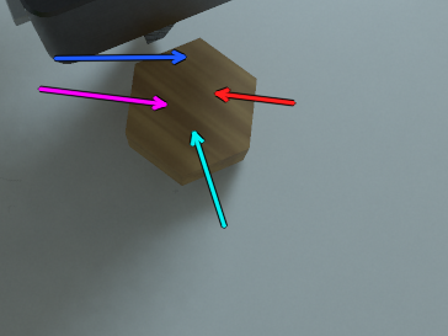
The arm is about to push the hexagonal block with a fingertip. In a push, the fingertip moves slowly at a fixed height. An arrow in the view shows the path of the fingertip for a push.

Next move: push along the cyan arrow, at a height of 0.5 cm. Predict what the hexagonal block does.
It slides along with almost no turn.

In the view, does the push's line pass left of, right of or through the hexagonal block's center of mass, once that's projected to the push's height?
Through it

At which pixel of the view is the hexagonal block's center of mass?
(190, 113)

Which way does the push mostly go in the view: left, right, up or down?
up

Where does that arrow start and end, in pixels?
From (224, 225) to (194, 133)
